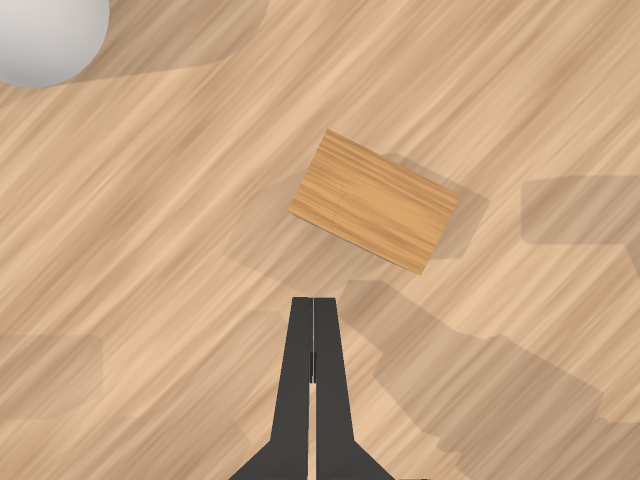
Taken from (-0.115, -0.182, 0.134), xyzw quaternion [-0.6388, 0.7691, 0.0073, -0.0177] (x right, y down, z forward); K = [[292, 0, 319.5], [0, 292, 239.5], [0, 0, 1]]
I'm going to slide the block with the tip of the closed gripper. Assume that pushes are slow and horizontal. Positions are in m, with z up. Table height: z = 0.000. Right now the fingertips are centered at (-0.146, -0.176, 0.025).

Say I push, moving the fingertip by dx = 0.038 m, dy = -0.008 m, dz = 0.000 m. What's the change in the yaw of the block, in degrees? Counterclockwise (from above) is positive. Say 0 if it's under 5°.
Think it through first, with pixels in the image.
The push goes from (313, 313) to (315, 208).
In the image, it goes mostly up.
The center of mass is at (363, 207).
The push's line passes left of the center of mass.
Pushing up, left of the center of mass, turns it clockwise.
Answer: -29
